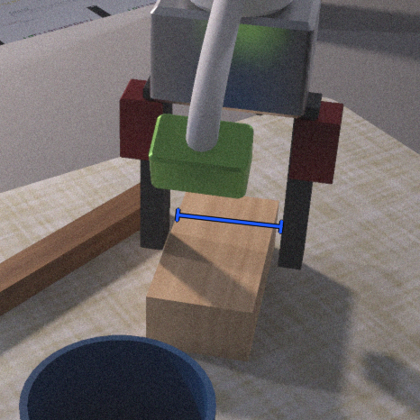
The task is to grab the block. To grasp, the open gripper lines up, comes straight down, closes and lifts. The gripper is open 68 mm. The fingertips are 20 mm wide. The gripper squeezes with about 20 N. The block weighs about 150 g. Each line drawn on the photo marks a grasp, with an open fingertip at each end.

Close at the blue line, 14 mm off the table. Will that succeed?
Yes
